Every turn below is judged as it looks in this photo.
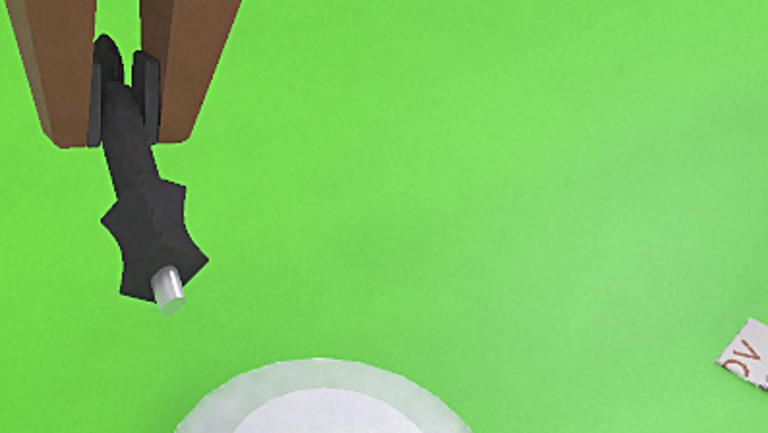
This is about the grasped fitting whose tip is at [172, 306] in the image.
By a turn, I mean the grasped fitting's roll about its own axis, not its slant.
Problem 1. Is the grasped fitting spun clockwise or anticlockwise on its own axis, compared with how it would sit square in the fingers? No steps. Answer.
clockwise
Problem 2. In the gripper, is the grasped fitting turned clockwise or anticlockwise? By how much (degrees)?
25 deg clockwise
